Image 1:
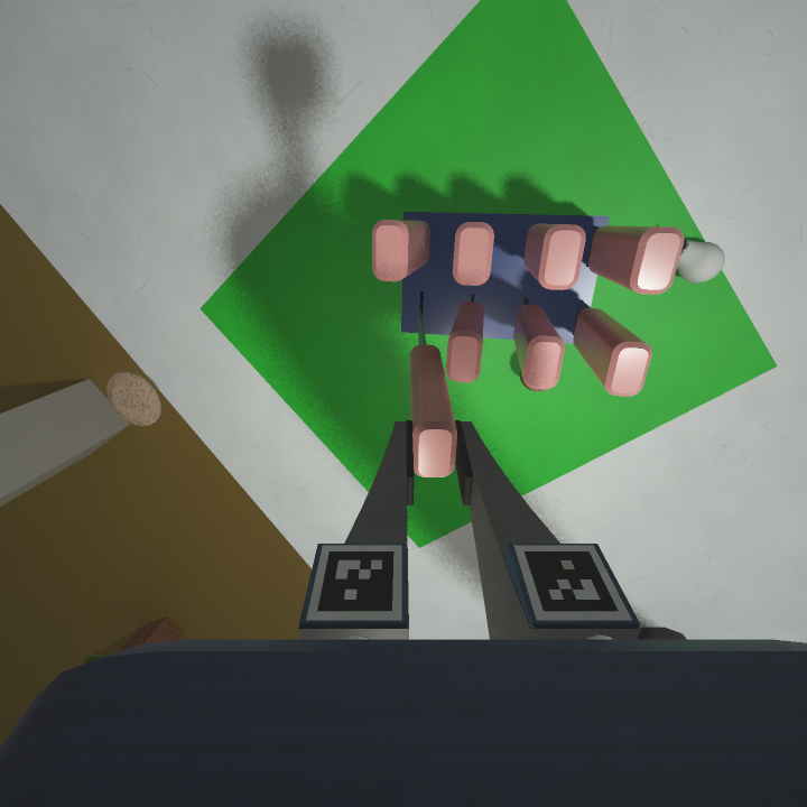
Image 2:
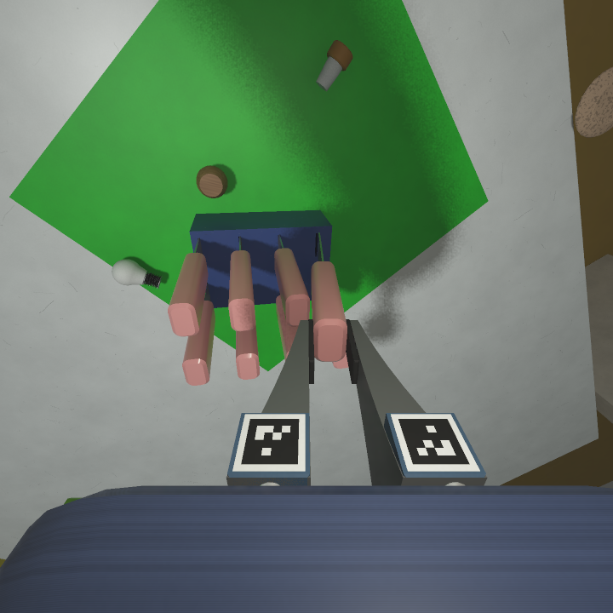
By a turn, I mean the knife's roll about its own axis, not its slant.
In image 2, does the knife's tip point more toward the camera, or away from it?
away

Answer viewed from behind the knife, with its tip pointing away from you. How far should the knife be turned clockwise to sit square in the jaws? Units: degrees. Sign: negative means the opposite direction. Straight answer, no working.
0.0
